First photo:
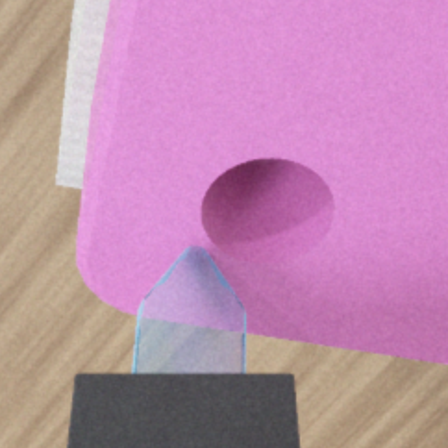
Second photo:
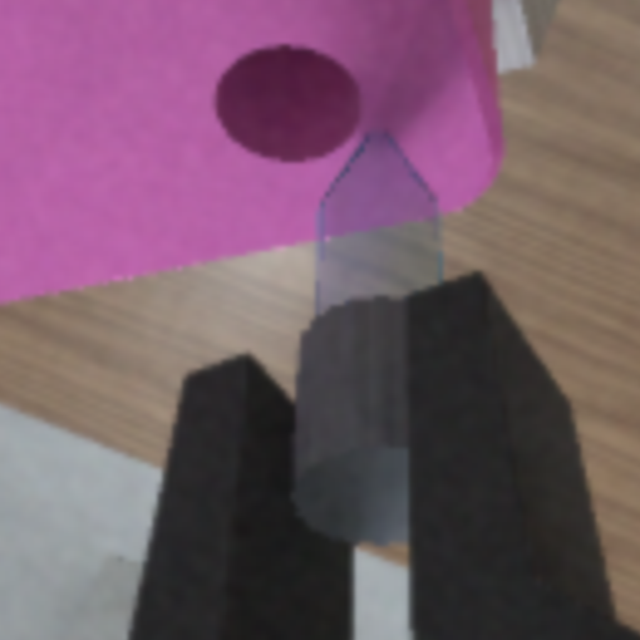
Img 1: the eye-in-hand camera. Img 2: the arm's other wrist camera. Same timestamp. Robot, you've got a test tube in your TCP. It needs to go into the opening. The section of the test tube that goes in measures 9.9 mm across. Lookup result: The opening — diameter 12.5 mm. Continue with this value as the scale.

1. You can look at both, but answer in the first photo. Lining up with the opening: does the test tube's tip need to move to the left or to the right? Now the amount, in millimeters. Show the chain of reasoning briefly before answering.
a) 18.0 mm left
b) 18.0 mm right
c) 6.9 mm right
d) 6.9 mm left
Tip at (195, 255), opening at (267, 212)
Gap along the axis ≈ 0.2 mm
Pushed straight in, it lands at (195, 253)
Its miss has a component of 73.4 px to the left
Scale that way ≈ 10.6 px/mm
Offset = 73.4 / 10.6 = 6.9 mm
So: c
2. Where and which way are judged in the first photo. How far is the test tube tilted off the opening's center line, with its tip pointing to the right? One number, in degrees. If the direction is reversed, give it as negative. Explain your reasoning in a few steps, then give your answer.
Tip at (195, 255)
10 mm back along its center line: (191, 327)
If it were straight, that would be at (195, 327)
The difference has a component of 3.6 px to the left
At about 11.07 px/mm, that's 3.6 / 11.07 = 0.3 mm
Its tail end leans asin(0.3 / 10) = 2° that way, so its tip points to the right
So: 2
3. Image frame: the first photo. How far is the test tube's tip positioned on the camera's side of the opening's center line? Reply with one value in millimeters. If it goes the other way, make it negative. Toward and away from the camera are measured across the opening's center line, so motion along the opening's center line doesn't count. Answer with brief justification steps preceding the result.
The first photo: tip at (195, 255), opening at (267, 212)
The second photo: tip at (378, 141), opening at (288, 105)
Let g be the gap along the axis, d the offset away from the first photo's camera, and s the offset to the right in the first photo
s ≈ -6.9 mm
In the first photo it looks 3.5 mm out along the axis: 0.62 g + 0.78 d + 0.04 s = 3.5
In the second photo it looks 2.3 mm out along the axis: 0.63 g - 0.46 d - 0.63 s = 2.3
Solving: g = 0.2 mm, d = 4.7 mm
So: -4.7
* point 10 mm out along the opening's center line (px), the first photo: (271, 284)
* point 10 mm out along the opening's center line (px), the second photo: (282, 185)
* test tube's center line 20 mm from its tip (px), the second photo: (380, 316)
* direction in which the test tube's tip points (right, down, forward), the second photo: [-0.01, -0.75, 0.67]
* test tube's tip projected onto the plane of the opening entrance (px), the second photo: (378, 139)
